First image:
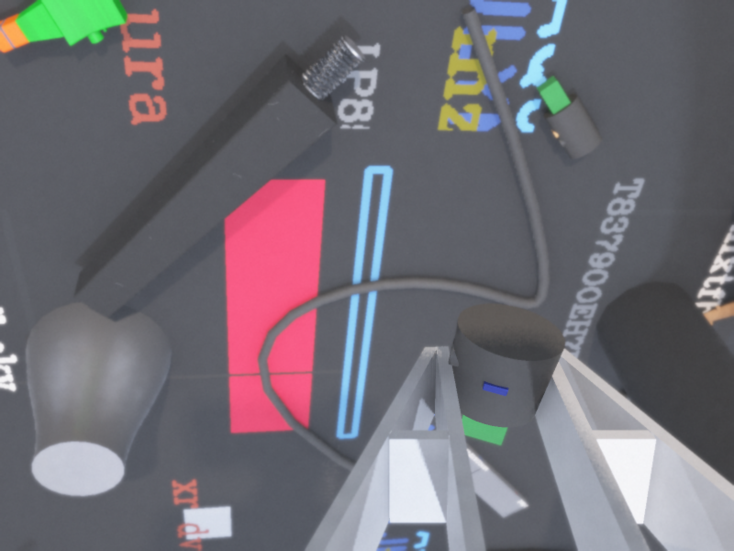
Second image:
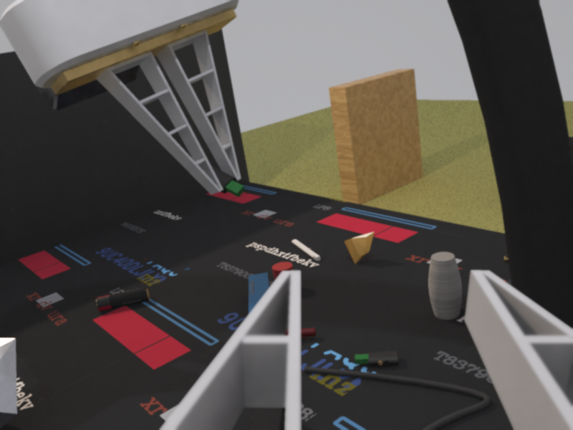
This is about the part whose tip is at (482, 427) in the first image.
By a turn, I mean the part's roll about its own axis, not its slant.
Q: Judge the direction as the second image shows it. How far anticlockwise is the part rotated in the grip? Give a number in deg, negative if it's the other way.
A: 17
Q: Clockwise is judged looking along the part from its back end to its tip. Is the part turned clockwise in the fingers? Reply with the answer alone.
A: Yes
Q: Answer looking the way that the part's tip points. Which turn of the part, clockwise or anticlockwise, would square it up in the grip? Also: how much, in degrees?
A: 17 degrees anticlockwise
